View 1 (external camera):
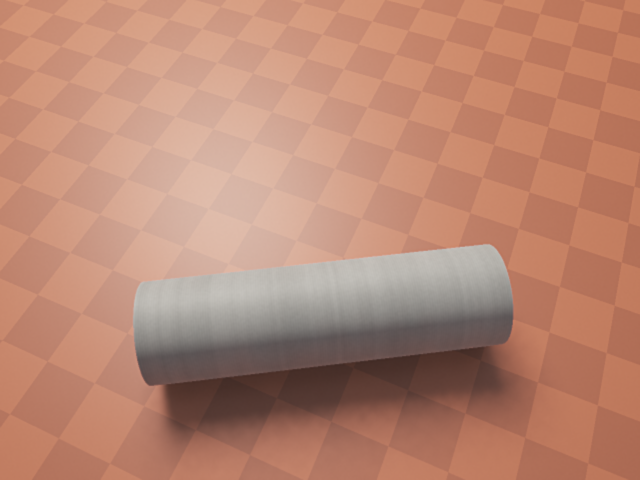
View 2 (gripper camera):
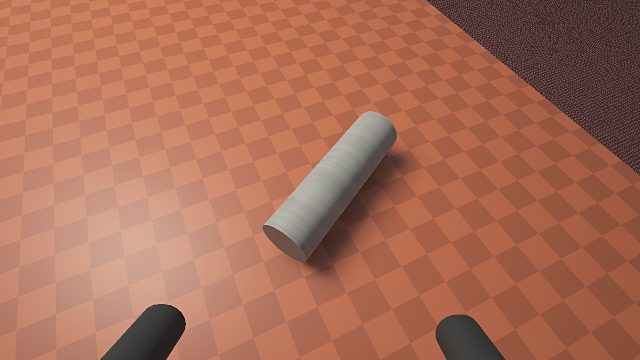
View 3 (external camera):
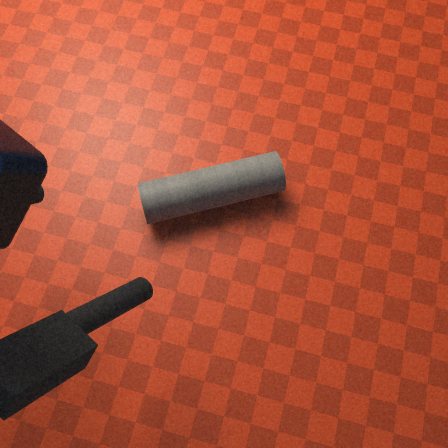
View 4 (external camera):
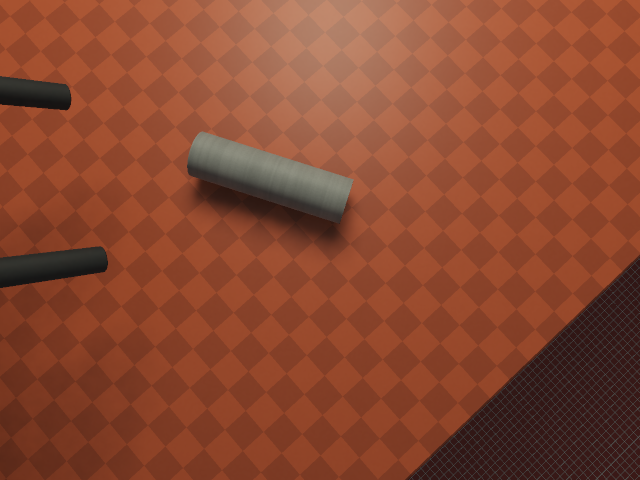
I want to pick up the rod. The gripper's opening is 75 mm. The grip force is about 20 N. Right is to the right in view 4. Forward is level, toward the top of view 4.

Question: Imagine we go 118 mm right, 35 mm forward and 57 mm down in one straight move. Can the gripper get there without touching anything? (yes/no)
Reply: no
